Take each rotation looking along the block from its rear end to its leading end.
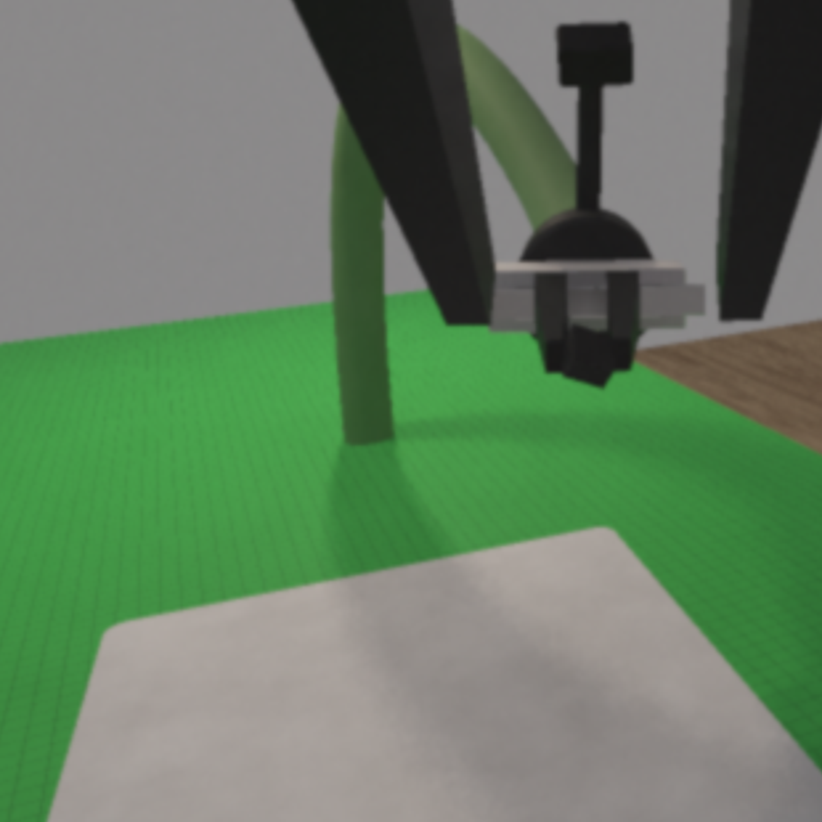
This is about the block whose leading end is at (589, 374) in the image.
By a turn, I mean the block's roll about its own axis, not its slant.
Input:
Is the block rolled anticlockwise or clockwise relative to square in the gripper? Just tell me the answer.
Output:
Anticlockwise
